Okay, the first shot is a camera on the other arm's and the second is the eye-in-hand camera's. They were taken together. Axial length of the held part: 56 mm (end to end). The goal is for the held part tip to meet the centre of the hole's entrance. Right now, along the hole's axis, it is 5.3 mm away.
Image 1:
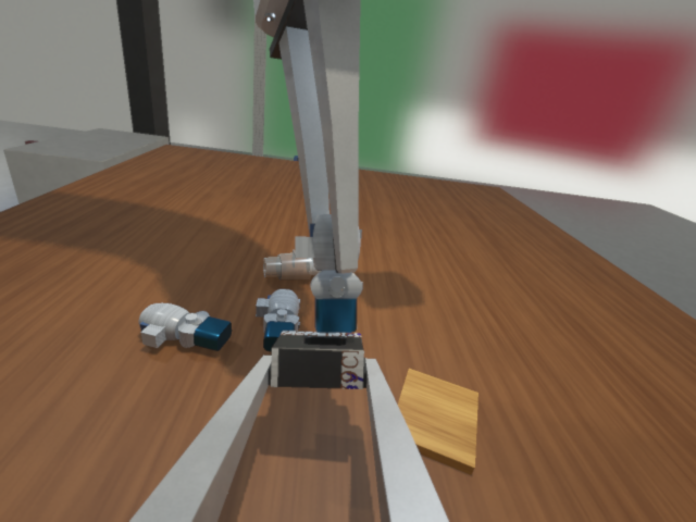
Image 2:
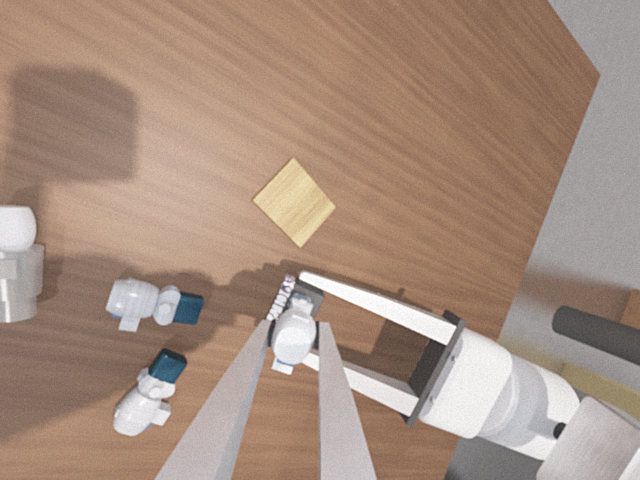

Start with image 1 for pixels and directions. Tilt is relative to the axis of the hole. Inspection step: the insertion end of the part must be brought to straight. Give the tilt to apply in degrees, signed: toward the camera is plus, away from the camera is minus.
-2°
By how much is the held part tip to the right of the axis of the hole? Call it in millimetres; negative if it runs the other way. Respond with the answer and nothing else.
5.0
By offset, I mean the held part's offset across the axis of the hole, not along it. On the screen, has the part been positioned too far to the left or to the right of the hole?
It has been positioned too far to the right.
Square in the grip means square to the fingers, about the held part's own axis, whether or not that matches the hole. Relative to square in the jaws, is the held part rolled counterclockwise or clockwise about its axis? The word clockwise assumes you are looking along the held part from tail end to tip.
Clockwise
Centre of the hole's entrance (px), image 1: (325, 340)
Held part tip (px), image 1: (335, 330)
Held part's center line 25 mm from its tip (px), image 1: (335, 278)
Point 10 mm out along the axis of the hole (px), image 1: (325, 320)
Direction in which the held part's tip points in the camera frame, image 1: [0.00, 1.00, 0.03]
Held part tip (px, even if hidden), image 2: (297, 308)
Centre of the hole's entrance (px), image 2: (294, 313)
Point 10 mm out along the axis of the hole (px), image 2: (294, 318)
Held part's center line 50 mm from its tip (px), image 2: (292, 340)
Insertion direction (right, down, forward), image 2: [-0.07, -0.10, 0.99]
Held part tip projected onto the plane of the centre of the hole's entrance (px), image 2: (297, 306)
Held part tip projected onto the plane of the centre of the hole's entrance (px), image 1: (335, 340)
